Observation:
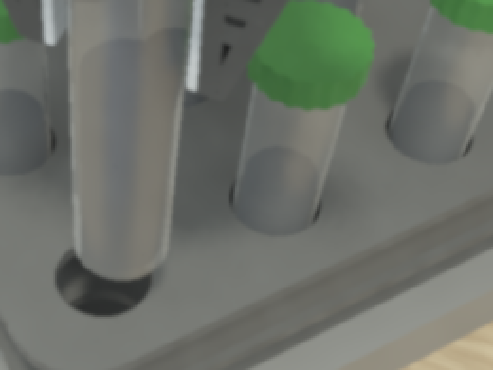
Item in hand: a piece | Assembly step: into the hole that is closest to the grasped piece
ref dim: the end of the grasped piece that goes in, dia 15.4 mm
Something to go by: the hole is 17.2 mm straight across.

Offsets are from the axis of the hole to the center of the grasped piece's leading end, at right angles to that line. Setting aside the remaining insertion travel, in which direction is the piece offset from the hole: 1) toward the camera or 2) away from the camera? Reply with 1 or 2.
1
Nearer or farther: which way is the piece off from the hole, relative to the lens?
Nearer
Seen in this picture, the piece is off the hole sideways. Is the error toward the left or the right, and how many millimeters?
Toward the right, 3.0 mm
